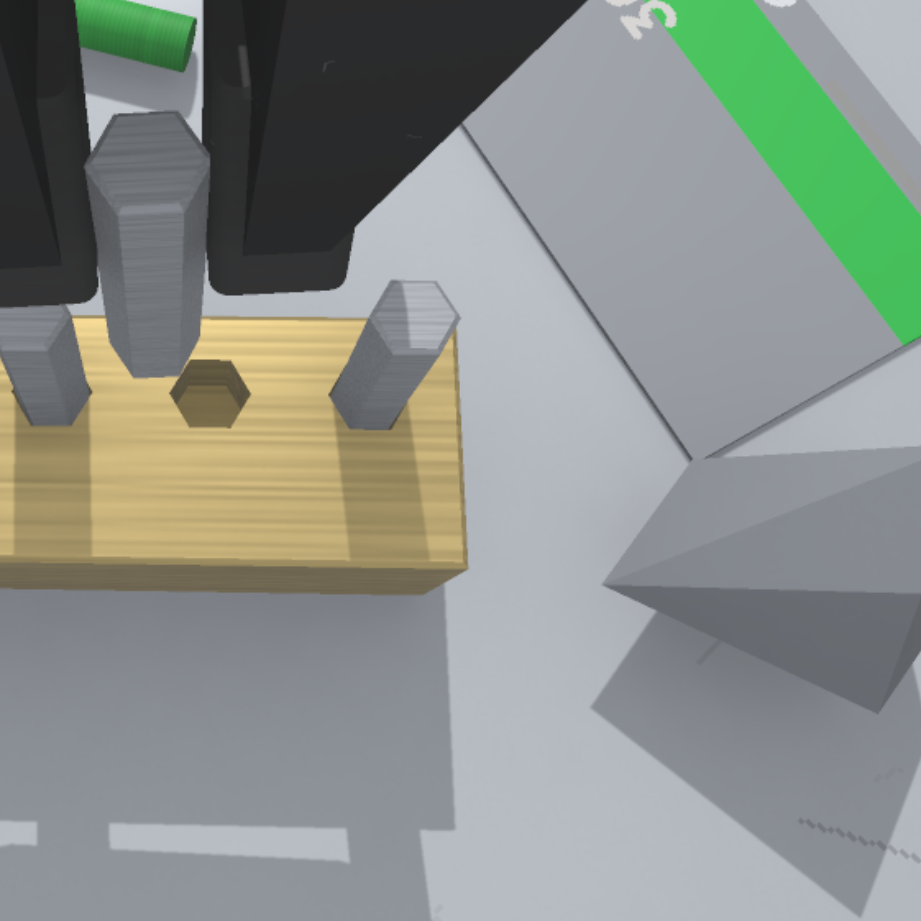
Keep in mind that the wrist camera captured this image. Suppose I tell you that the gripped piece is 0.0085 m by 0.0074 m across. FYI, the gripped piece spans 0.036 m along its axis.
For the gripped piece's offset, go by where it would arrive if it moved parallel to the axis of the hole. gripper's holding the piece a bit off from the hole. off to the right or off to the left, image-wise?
to the left
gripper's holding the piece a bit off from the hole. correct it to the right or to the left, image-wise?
to the right
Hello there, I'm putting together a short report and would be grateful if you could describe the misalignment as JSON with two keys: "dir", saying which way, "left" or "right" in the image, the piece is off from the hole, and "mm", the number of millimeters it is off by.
{"dir": "left", "mm": 6}
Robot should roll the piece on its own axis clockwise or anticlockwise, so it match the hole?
clockwise
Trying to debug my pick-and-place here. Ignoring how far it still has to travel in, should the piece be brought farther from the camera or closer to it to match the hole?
Farther
